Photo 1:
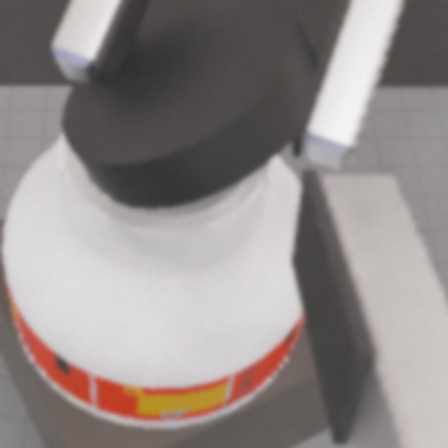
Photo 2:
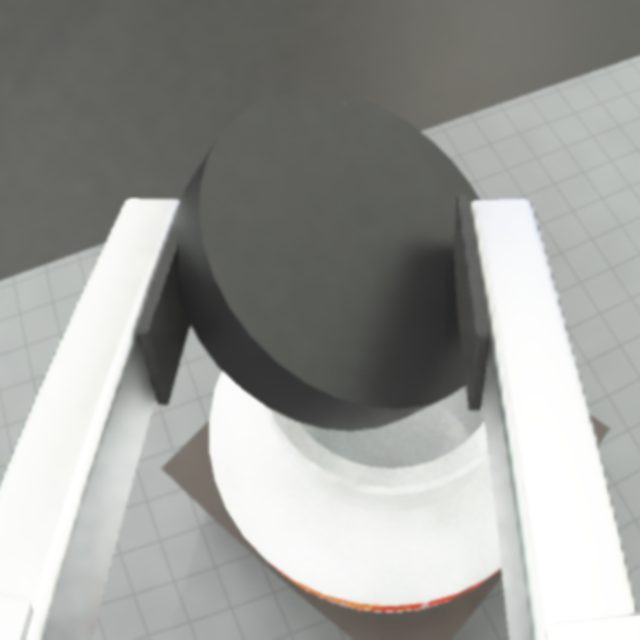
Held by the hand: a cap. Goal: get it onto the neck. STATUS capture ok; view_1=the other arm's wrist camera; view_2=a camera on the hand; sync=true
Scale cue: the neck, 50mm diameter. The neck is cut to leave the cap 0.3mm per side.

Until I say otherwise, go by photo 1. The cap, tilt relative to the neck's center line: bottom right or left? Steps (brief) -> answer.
Bottom at x=203, y=114
10 mm back along its center line: x=181, y=78
If it were straight, that would be at x=205, y=81
The difference has a component of 24.1 px left
At about 4.93 px/mm, that's 24.1 / 4.93 = 4.9 mm
Its back end leans asin(4.9 / 10) = 29° that way, so its bottom points right
=> right
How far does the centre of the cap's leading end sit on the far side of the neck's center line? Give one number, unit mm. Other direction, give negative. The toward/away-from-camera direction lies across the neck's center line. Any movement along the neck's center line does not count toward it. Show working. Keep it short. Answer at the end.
Photo 1: bottom at x=203, y=114, neck at x=165, y=144
Photo 2: bottom at x=328, y=271, neck at x=391, y=361
Let g be the gap along the axis, d the offset away from photo 1's camera, and s the offset to the right in photo 1
s ≈ 7.7 mm
In photo 1 it looks 6.5 mm out along the axis: 0.62 g + 0.78 d - 0.02 s = 6.5
In photo 2 it looks 14.3 mm out along the axis: 0.37 g - 0.87 d - 0.33 s = 14.3
Solving: g = 22.9 mm, d = -9.6 mm
=> -9.6
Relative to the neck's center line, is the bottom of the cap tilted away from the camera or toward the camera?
toward
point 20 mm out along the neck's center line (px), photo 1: x=168, y=86
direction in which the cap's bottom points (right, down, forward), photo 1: [0.49, 0.71, 0.51]
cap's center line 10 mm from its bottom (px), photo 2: x=358, y=245
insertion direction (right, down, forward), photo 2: [0.00, 0.59, 0.80]
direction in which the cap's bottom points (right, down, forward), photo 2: [-0.52, 0.51, 0.69]
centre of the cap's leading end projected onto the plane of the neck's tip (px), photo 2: x=335, y=329
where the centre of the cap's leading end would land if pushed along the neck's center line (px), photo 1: x=197, y=179
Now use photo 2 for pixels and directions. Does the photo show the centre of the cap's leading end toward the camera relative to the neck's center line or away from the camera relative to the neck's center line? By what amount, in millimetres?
away, 7.2 mm
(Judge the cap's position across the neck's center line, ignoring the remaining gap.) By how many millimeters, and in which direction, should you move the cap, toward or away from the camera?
7.2 mm toward the camera
